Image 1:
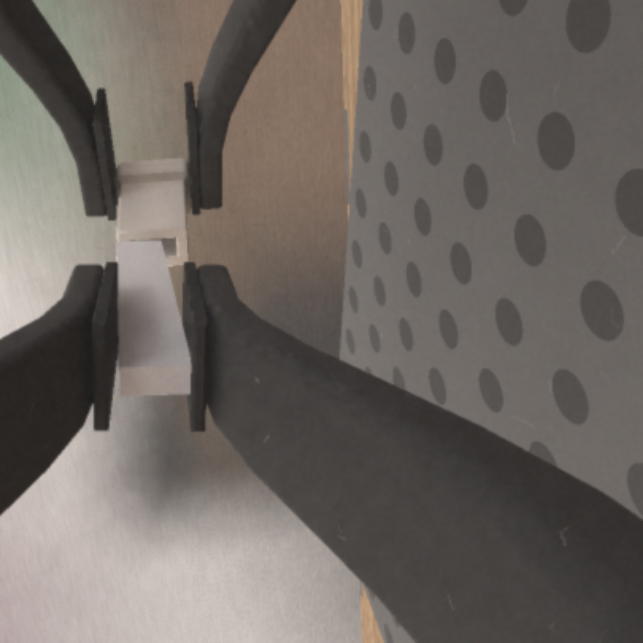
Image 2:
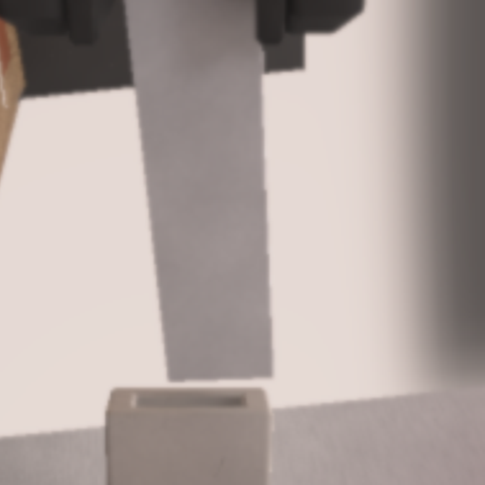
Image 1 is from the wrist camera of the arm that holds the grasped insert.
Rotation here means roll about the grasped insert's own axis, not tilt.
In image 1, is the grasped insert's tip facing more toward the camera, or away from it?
away
